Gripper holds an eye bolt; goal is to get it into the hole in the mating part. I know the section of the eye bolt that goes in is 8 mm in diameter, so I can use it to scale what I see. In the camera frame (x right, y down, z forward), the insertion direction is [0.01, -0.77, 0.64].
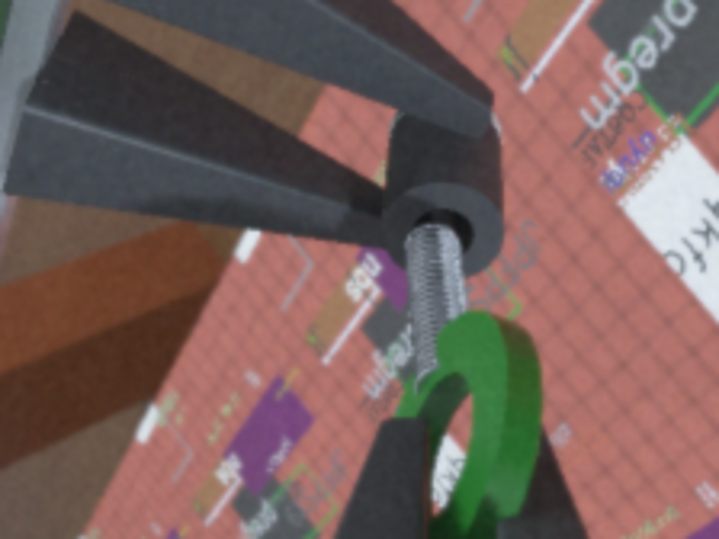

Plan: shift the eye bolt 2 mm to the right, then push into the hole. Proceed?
Not yet. Swing the eye bolt's back end 4° to the left, pivoting on its leading end. Then make that move, and guide it straight in.
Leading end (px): [432, 244]
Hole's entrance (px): [443, 234]
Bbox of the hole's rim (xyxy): [411, 208, 474, 259]
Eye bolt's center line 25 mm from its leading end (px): [443, 365]
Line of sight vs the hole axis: 38°
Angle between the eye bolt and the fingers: 4°
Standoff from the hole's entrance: 2 mm
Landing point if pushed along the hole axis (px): [432, 234]
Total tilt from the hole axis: 4°
